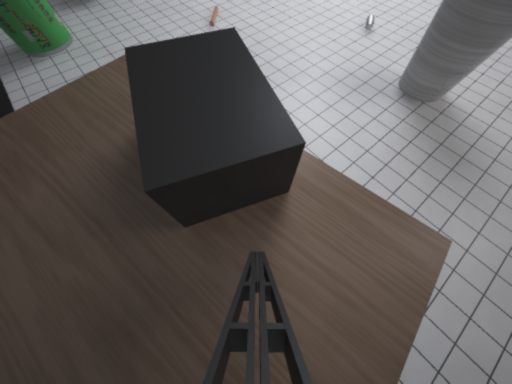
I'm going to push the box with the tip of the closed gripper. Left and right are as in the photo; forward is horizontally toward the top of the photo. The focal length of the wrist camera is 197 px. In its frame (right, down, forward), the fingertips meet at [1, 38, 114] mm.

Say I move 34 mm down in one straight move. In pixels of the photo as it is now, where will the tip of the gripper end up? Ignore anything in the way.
[256, 263]

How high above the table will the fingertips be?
13 mm

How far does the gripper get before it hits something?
All the way

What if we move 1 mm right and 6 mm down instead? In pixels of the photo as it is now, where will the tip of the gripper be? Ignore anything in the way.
[258, 258]

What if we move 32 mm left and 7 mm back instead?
[200, 269]

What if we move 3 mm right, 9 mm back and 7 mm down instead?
[262, 274]

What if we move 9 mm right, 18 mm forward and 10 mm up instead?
[273, 221]
